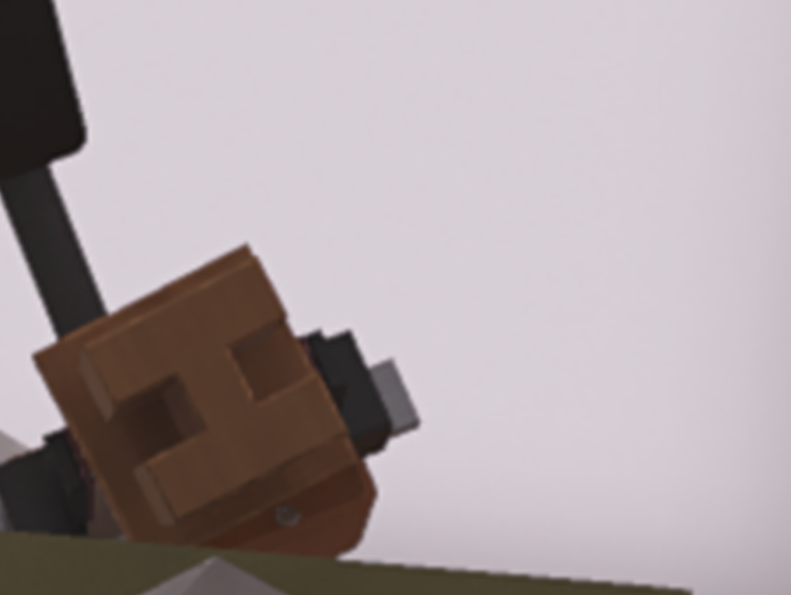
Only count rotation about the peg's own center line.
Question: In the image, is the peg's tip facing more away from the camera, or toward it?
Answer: Toward

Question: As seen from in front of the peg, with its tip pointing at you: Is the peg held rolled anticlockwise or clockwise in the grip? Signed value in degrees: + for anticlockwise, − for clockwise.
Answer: 6.3

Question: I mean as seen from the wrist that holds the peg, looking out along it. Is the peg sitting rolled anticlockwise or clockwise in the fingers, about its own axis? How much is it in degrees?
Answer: 6.3° clockwise
